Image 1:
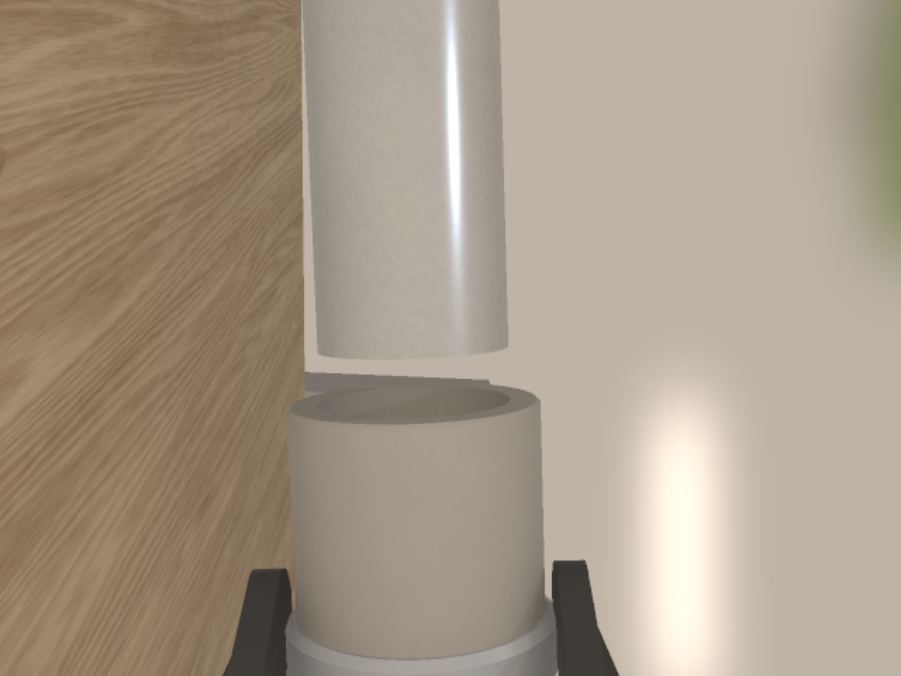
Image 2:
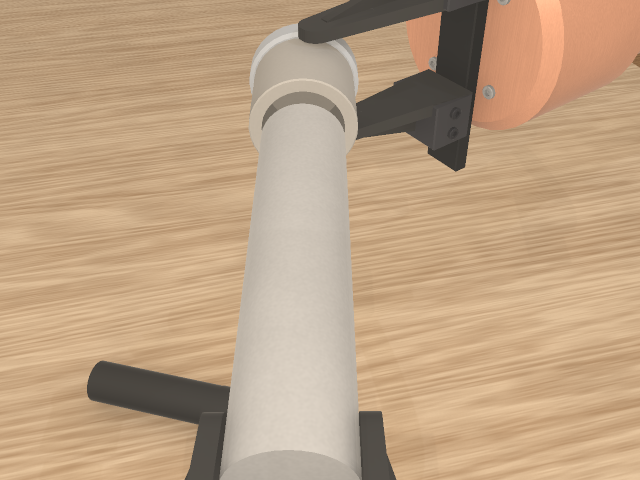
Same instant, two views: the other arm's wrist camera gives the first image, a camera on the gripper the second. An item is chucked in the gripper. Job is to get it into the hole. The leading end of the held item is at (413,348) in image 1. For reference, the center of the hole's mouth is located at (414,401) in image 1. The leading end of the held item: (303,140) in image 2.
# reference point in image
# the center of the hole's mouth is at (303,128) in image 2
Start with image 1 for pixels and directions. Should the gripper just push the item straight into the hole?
Yes. It's lined up and straight, so push it straight in.
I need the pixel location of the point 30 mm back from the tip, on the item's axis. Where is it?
(404,98)
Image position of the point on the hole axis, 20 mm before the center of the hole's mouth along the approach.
(408,236)
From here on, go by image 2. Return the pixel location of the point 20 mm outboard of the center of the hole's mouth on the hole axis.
(302,169)
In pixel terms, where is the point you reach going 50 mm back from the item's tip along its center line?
(298,263)
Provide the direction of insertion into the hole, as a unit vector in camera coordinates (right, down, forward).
[-0.01, -0.64, 0.77]
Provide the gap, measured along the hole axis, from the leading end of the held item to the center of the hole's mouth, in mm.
6 mm
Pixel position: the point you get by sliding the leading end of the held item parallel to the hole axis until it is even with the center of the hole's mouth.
(303,128)
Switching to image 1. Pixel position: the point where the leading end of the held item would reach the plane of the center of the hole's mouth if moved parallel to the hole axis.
(415,401)
